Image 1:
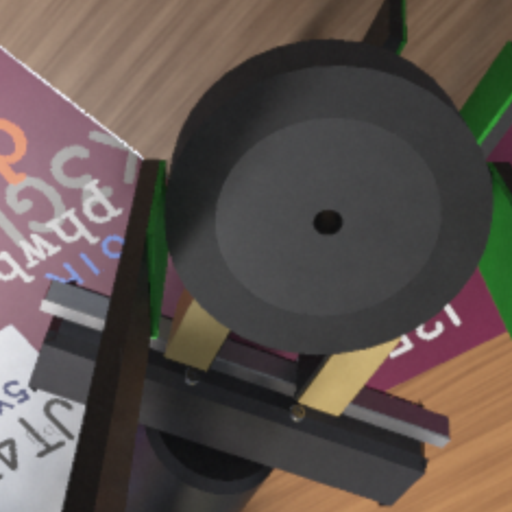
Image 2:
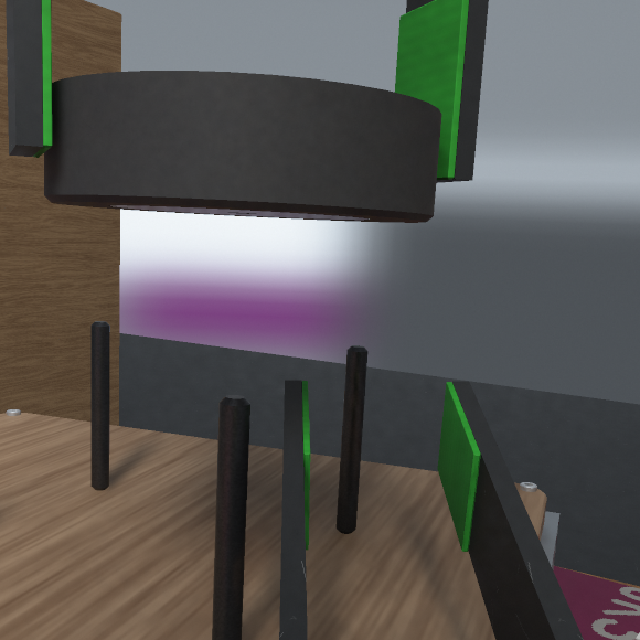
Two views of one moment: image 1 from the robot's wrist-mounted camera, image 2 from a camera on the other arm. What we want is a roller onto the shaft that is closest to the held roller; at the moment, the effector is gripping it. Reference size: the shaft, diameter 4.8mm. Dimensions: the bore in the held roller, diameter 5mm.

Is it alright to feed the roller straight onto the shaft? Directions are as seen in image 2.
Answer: Yes. It's lined up and straight, so push it straight on.
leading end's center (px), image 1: [320, 183]
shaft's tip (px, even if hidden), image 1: [309, 124]
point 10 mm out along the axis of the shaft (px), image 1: [313, 144]
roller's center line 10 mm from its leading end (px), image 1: [325, 209]
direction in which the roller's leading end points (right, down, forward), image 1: [0.00, -0.45, 0.89]
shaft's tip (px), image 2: [235, 396]
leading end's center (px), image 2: [241, 213]
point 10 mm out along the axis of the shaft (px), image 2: [237, 331]
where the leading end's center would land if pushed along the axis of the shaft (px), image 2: [234, 396]
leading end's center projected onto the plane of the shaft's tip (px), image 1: [309, 124]
